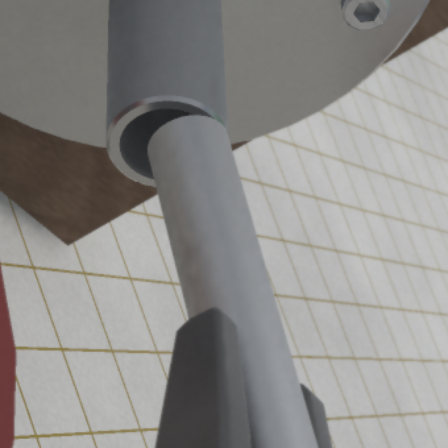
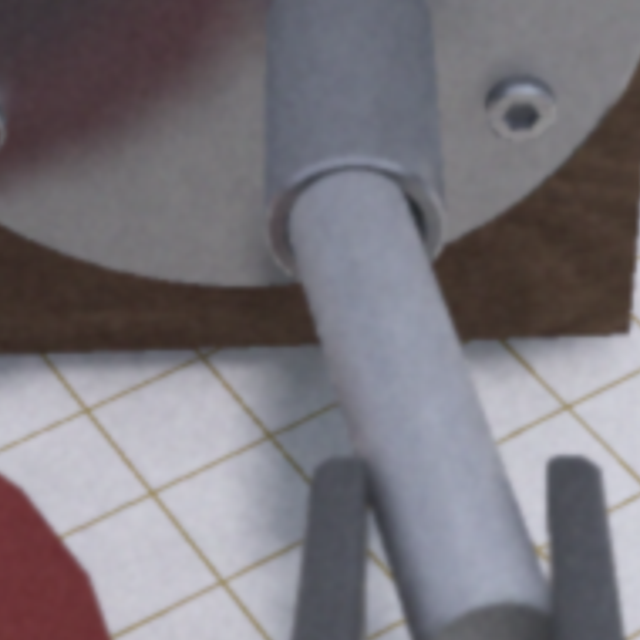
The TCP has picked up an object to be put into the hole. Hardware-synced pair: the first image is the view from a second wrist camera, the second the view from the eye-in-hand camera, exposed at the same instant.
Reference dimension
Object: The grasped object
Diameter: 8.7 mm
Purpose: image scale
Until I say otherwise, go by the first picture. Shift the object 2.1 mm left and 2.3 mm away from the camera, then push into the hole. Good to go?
Not yet. Tilt the object's back end 10 degrees left and 6 degrees toward the camera, pivoting on its tip. Then make that move, and guide it straight in.
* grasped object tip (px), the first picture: (187, 141)
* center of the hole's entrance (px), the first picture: (167, 145)
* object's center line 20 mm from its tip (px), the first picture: (227, 290)
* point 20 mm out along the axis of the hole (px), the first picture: (170, 283)
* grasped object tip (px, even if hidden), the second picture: (347, 217)
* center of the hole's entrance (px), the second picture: (355, 231)
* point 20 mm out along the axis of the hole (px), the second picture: (361, 433)
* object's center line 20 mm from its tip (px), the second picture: (408, 398)
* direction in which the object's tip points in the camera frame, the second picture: [-0.23, -0.69, 0.69]
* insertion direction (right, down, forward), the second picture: [-0.05, -0.76, 0.64]
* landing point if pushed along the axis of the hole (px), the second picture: (346, 200)
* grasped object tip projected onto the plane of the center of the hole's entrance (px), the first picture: (186, 129)
